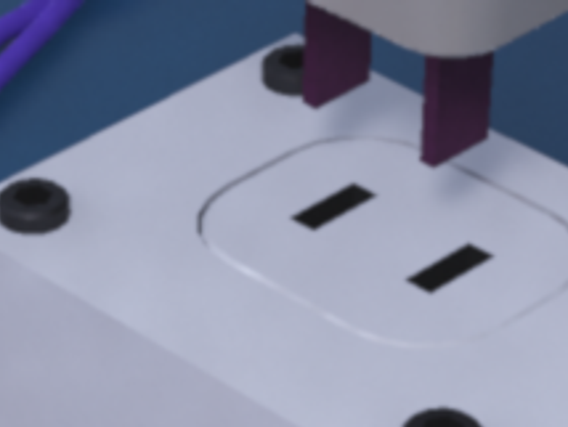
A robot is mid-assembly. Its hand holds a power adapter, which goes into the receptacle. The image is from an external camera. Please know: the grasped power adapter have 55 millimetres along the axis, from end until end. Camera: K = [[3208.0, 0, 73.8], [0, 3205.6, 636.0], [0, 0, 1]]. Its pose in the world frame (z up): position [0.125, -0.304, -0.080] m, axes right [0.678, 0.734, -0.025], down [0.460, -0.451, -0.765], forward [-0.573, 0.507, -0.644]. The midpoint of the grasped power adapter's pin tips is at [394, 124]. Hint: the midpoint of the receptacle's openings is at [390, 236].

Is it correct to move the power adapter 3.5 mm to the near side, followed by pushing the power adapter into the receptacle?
Yes. It's already straight, so go ahead.
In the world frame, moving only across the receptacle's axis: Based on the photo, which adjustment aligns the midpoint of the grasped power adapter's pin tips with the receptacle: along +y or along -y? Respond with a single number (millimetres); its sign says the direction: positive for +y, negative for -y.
-2.5
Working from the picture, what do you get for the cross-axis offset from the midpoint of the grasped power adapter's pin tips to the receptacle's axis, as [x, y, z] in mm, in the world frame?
[2.4, -2.5, 0.0]
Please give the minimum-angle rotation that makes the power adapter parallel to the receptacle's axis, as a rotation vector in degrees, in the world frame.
[0, 0, 0]
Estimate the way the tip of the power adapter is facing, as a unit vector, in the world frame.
[0.00, 0.00, -1.00]
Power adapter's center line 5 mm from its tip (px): [396, 69]
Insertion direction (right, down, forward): [0.02, 0.76, 0.64]
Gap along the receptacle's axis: 8.3 mm
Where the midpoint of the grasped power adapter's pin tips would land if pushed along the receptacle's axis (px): [390, 213]
